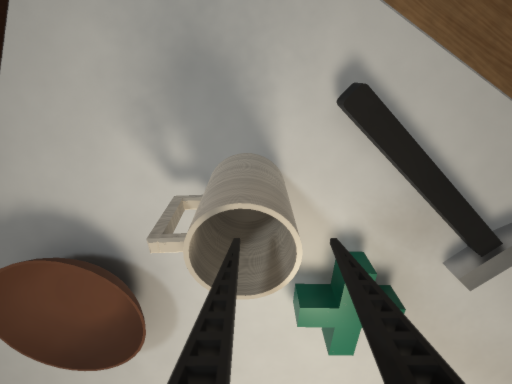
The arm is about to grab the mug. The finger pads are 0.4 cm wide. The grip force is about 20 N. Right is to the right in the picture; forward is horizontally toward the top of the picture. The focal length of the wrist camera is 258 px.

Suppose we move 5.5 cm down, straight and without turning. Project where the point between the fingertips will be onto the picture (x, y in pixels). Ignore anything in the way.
[278, 201]

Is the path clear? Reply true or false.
true

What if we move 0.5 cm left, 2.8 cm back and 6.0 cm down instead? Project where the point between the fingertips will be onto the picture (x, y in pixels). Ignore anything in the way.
[271, 227]

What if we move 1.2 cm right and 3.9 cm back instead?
[299, 287]
